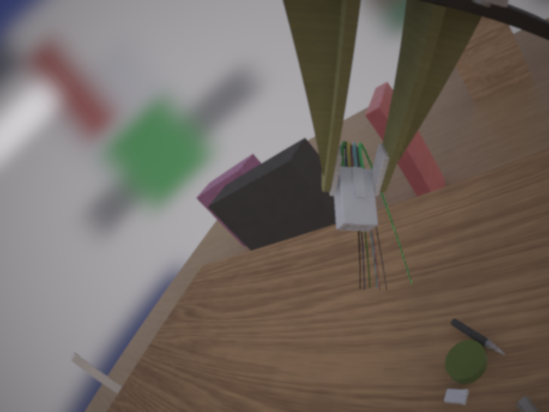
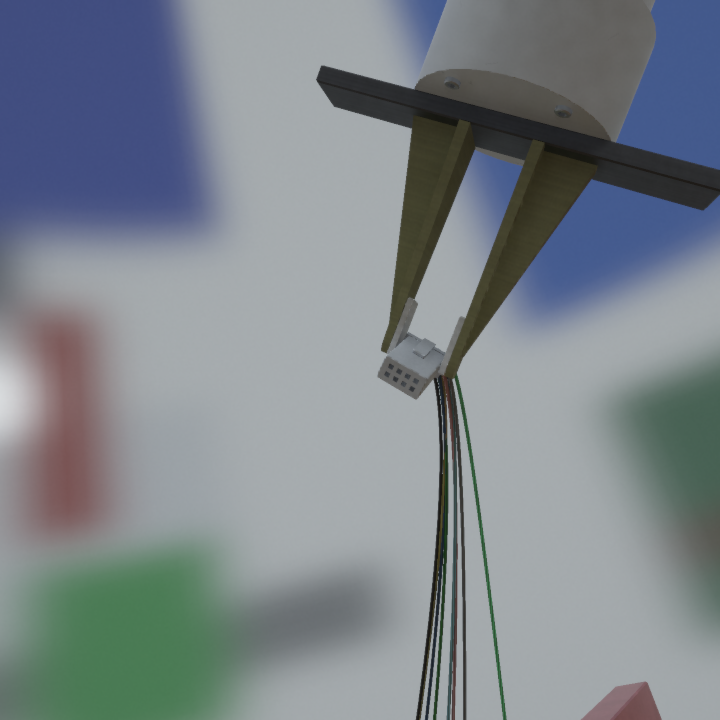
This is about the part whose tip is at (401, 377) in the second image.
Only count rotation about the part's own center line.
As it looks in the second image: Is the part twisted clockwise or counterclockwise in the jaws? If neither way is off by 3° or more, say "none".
Clockwise
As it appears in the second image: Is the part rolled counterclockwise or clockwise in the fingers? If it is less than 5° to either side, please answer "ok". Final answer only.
Clockwise
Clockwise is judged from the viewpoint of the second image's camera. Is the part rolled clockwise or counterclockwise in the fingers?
Clockwise
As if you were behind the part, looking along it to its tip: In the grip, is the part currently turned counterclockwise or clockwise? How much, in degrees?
9.5° counterclockwise
